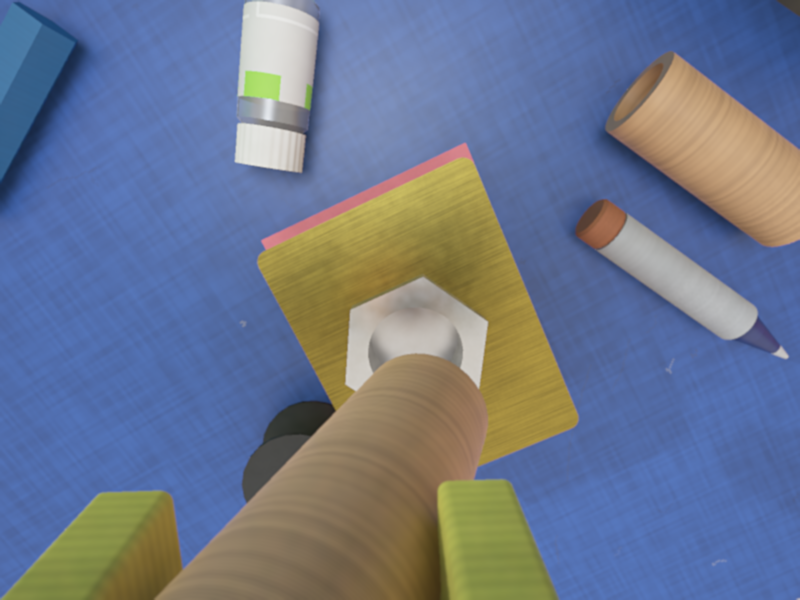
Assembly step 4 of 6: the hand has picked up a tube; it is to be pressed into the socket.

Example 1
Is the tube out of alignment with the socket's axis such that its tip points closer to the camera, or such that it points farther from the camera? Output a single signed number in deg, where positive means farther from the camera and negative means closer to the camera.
1
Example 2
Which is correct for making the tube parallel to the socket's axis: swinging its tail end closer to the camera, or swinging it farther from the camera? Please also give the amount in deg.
farther, 1°
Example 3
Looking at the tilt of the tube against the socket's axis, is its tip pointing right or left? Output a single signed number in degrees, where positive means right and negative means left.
16
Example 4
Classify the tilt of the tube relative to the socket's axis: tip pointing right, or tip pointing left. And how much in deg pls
right, 16°
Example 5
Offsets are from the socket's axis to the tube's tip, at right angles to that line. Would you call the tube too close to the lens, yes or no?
Yes
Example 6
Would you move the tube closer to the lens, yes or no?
No
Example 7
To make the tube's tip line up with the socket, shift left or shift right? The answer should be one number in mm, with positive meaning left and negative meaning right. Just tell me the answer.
1
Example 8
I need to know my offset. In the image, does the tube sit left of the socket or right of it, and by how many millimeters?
Right of it, 1 mm
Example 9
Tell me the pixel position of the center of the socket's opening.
(415,353)
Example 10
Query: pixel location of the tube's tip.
(423,414)
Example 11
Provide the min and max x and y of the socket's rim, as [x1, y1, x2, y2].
[368, 307, 463, 397]
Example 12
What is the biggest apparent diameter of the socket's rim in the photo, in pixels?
95 px
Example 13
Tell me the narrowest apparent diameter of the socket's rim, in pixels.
90 px
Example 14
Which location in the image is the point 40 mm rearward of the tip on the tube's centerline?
(351,538)
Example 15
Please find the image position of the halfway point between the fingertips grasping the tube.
(312,564)
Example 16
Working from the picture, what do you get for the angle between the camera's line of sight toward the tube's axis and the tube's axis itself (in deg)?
30°
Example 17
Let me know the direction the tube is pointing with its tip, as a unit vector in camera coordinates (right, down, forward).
[0.28, -0.23, 0.93]
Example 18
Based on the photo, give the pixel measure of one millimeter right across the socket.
3.3
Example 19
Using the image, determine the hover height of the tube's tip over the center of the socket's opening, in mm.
44 mm
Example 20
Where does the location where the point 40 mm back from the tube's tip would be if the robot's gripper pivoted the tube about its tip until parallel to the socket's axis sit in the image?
(433,546)
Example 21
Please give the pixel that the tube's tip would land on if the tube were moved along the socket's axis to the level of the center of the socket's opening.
(418,349)
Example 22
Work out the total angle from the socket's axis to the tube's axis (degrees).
17°
